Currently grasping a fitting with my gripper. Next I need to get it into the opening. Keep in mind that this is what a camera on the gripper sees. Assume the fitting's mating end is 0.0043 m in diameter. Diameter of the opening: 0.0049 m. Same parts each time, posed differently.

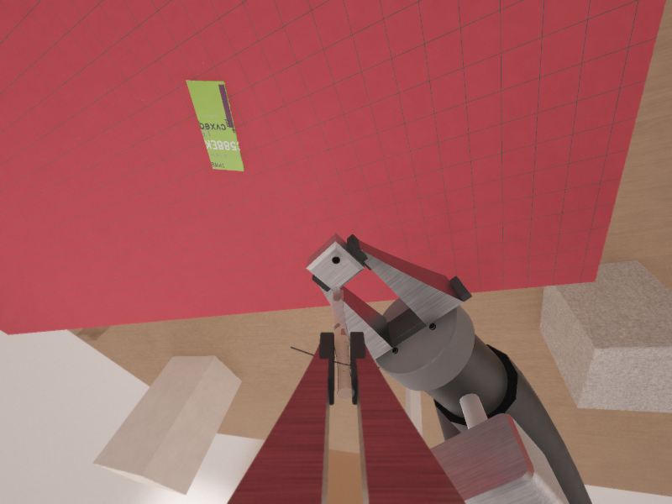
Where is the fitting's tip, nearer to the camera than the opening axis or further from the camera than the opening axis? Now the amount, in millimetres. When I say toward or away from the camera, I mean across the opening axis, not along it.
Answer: further, 11 mm

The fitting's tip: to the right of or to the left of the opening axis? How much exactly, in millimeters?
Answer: 0 mm

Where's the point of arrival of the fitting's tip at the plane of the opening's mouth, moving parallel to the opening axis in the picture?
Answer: (336, 274)

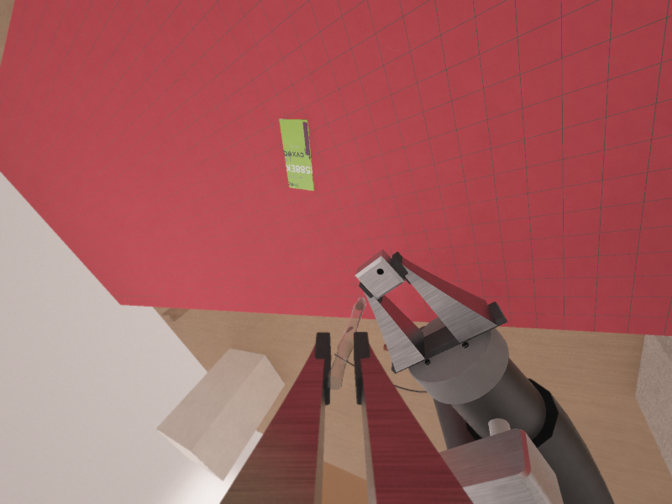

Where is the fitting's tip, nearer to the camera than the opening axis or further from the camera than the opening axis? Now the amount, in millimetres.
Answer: nearer, 1 mm

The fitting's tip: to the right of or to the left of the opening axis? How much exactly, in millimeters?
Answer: left, 7 mm

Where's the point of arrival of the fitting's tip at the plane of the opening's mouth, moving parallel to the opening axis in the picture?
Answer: (370, 267)

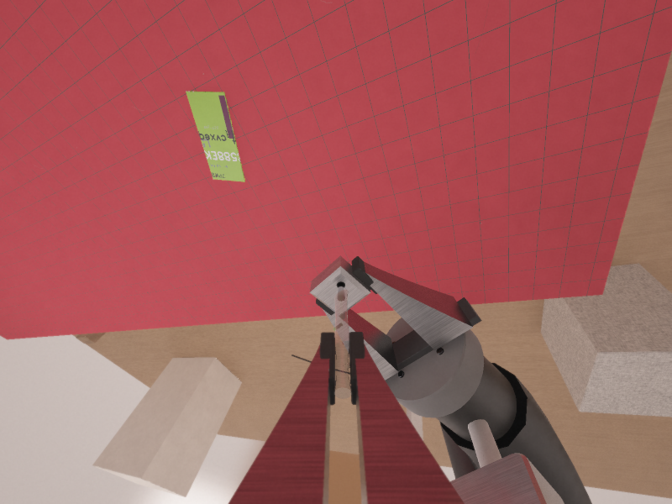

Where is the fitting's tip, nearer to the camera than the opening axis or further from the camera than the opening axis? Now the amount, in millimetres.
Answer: 0 mm

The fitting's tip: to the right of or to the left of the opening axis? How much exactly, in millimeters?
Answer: 0 mm

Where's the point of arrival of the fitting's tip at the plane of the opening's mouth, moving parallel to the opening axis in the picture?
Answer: (341, 285)

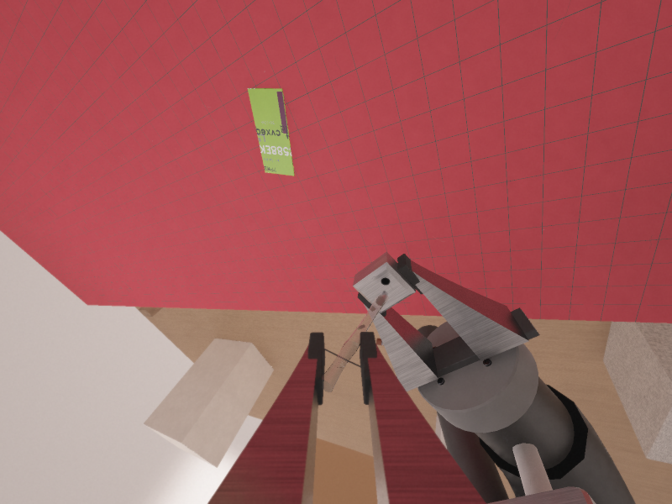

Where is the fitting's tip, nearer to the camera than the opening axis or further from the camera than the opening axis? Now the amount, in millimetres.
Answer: further, 3 mm

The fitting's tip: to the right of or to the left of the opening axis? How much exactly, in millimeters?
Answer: 0 mm

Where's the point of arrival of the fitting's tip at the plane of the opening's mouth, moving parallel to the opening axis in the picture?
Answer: (384, 285)
